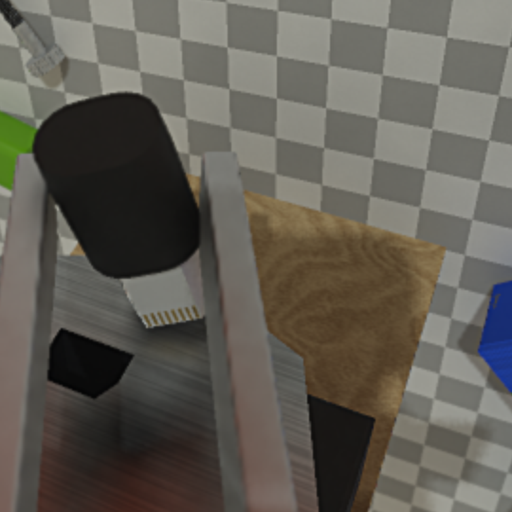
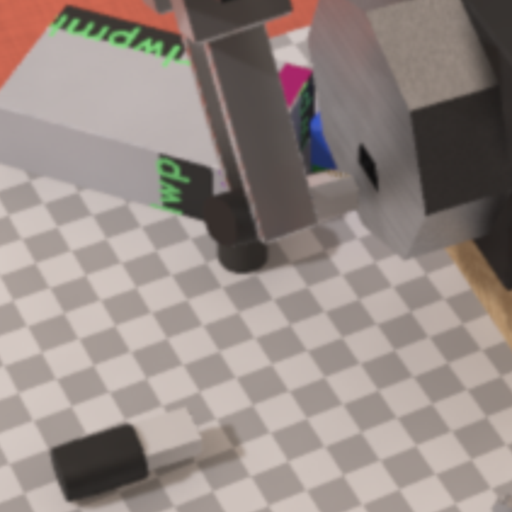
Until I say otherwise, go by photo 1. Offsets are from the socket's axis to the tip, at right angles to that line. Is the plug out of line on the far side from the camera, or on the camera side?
On the far side from the camera, 8.7 mm.
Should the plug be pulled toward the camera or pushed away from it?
pulled
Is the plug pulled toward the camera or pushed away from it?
pushed
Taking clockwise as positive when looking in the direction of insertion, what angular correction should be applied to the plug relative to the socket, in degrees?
26°
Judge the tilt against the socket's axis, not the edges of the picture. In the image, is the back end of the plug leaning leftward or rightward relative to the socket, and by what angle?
Leftward, 14°
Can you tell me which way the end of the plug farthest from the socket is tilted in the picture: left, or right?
Left
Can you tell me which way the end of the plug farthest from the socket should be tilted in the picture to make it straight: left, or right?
Right
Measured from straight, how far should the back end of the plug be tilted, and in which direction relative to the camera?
6°, away from the camera
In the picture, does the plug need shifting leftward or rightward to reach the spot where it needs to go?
It needs shifting leftward.
